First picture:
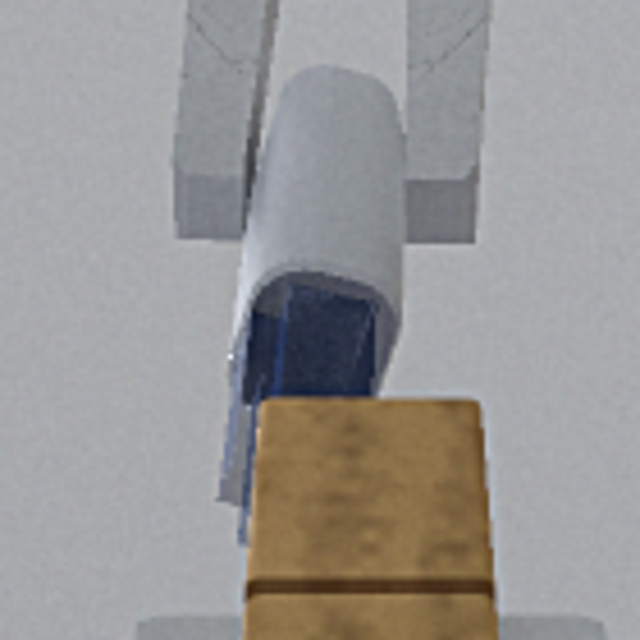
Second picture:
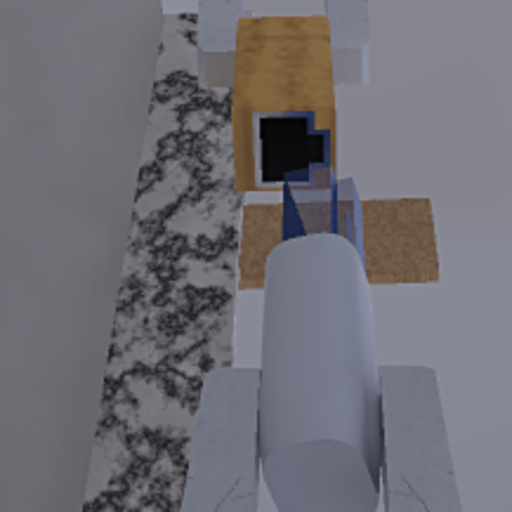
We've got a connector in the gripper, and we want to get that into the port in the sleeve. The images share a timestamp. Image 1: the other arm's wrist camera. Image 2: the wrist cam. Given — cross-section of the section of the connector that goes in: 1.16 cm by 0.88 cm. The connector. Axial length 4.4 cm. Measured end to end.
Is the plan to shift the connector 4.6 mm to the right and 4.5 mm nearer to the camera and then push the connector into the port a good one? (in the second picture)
Not yet. That move goes the wrong way. Swing the connector's rear end 2° further from the camera, pivoting on its tip. Turn it 15° clockwise, as seen from its rear end. Move the connector 4.6 mm to the left and 4.5 mm nearer to the camera. Then guide it straight in.
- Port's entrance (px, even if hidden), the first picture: (370, 493)
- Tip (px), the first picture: (303, 494)
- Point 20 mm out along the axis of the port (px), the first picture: (370, 310)
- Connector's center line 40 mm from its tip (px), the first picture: (328, 162)
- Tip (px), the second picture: (318, 198)
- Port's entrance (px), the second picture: (284, 149)
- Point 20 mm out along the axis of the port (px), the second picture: (285, 255)
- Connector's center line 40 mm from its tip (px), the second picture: (320, 451)
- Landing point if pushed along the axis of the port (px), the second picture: (317, 172)
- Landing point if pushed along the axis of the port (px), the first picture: (300, 548)
